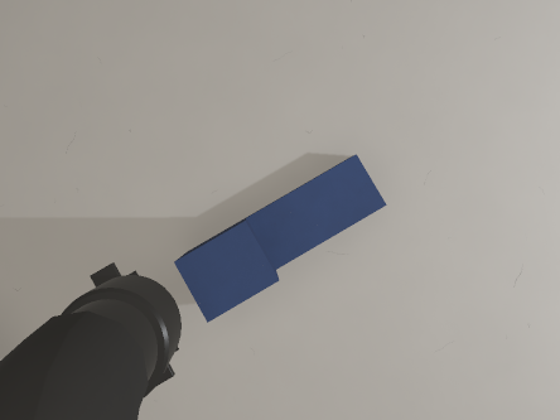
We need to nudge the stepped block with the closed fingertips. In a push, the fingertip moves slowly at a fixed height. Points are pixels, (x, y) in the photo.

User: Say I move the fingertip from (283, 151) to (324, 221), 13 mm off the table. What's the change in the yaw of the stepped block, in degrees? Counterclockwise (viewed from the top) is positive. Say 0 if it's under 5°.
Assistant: -28
